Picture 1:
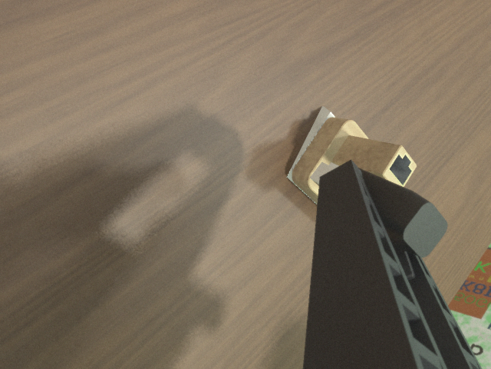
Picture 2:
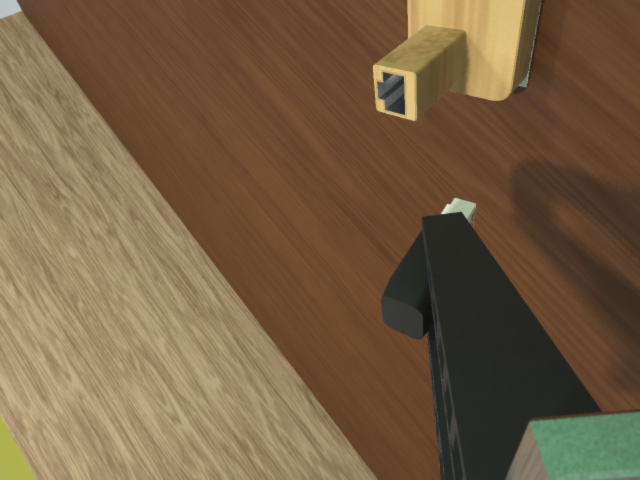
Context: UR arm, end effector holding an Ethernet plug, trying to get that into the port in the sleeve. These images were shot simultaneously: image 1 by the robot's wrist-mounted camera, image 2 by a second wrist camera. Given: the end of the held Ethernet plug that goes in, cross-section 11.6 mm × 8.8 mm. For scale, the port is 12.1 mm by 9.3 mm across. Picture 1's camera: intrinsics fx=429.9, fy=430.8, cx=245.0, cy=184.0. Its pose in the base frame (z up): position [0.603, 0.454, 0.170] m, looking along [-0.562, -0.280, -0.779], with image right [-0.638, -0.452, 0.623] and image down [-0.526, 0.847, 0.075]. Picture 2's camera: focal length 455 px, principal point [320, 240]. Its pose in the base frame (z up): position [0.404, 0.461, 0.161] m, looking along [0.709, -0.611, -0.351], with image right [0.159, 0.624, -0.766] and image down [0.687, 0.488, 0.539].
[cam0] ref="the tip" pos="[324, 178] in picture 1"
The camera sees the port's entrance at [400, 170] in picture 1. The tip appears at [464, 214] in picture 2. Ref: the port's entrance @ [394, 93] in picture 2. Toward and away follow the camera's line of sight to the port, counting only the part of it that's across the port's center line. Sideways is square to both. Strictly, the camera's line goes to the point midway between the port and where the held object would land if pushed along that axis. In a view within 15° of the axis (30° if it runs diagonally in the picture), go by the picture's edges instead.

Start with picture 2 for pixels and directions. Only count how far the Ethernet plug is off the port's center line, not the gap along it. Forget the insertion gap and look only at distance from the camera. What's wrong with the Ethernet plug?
Too far from the camera.
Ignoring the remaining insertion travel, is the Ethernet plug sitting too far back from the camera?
Yes.
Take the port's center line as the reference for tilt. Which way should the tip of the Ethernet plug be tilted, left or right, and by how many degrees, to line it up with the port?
Right, 6 degrees
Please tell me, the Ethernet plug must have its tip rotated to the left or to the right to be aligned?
To the right.
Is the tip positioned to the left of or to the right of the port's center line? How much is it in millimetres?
Right, 40.1 mm
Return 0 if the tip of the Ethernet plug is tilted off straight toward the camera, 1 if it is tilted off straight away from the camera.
1
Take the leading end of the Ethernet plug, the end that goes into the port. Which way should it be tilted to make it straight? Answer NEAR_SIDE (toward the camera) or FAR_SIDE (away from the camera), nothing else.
NEAR_SIDE
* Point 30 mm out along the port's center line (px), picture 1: [473, 188]
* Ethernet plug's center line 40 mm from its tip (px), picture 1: [417, 226]
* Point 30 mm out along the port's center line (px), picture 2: [329, 148]
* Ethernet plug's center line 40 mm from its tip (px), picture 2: [406, 310]
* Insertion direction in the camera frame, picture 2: [0.63, -0.62, 0.46]
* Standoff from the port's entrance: 2.4 mm
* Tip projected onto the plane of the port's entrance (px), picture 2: [468, 209]
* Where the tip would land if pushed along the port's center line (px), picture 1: [319, 177]
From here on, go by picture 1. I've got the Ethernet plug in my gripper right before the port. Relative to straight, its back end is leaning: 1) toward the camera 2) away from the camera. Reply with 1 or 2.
1
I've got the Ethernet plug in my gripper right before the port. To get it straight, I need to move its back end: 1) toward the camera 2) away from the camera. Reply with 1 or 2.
2
